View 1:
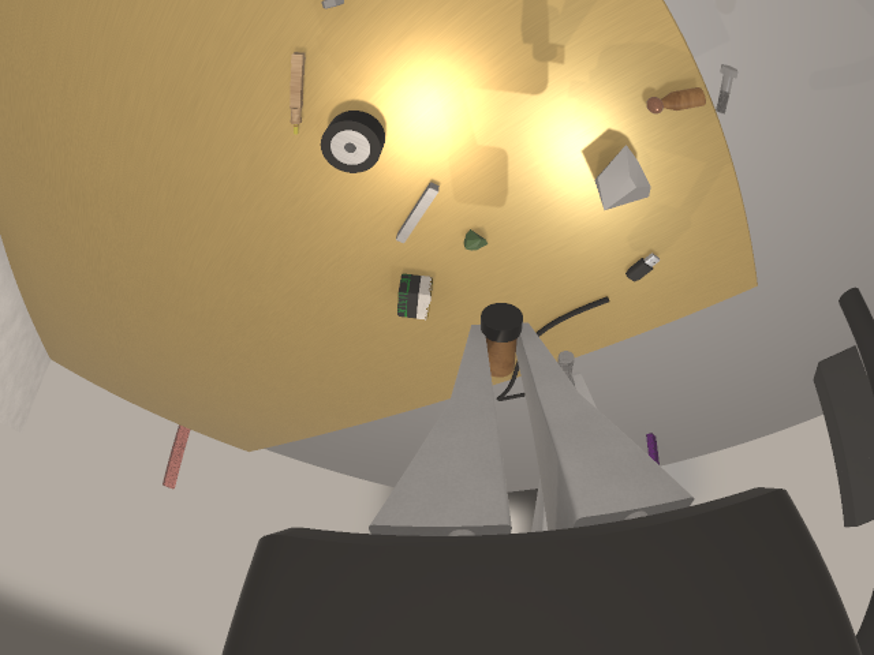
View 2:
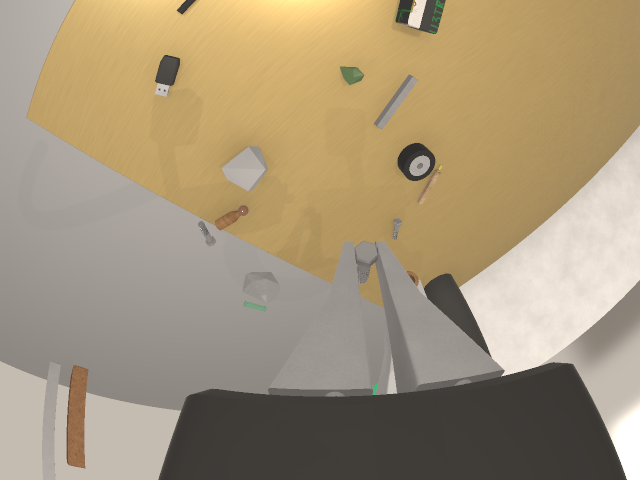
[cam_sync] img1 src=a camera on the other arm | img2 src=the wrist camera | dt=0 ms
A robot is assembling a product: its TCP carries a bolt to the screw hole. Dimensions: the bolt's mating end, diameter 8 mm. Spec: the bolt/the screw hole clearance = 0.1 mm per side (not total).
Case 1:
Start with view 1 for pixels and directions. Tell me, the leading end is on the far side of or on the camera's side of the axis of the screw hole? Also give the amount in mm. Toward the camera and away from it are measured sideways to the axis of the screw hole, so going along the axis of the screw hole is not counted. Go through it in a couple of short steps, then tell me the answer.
View 1: leading end at (566, 356), screw hole at (498, 366)
View 2: leading end at (362, 278), screw hole at (409, 280)
Let g be the gap along the axis, d the offset away from view 1's camera, and s the offset to the right in view 1
s ≈ 30.1 mm
In view 1 it looks -6.5 mm out along the axis: 0.66 g - 0.74 d + 0.1 s = -6.5
In view 2 it looks -24.6 mm across the axis (right is positive): -0.94 d - 0.35 s = -24.6
Solving: g = 2.4 mm, d = 15.0 mm
=> far side, 15.0 mm
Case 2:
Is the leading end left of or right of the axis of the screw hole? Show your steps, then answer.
Leading end at (566, 356), screw hole at (498, 366)
Gap along the axis ≈ 2.6 mm
Pushed straight in, it lands at (567, 352)
Its miss has a component of 65.5 px right
Scale that way ≈ 2.17 px/mm
Offset = 65.5 / 2.17 = 30.2 mm
=> right
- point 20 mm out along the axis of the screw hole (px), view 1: (496, 393)
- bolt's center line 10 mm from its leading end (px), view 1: (564, 369)
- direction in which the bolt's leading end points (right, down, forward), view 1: [-0.16, -0.70, -0.69]
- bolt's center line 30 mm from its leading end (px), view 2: (365, 257)
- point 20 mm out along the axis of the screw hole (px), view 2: (419, 268)
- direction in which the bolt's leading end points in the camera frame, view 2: [0.07, 0.51, 0.86]
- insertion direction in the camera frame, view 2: [-0.02, 0.49, 0.87]
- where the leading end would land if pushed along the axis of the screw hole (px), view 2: (361, 279)
